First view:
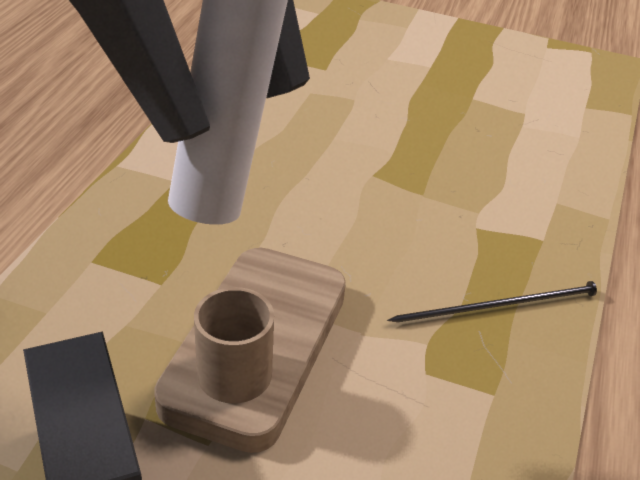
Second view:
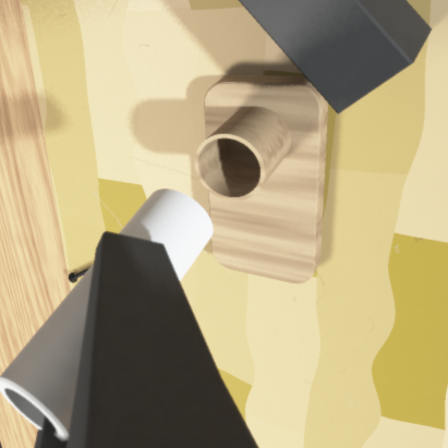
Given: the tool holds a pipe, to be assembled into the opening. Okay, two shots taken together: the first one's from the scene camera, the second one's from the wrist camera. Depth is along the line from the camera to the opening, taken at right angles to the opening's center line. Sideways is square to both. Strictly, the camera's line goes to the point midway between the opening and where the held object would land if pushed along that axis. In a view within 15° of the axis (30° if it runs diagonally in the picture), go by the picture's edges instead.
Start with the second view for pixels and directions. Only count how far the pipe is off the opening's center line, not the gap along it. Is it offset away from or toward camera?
Toward
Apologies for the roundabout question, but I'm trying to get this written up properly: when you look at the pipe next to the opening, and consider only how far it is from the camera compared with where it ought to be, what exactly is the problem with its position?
It's too close to the camera
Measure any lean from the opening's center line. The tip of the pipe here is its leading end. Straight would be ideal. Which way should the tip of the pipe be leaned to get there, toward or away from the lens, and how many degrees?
Away from the lens, 15°
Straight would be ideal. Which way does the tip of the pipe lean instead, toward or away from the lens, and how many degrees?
Toward the lens, 15°
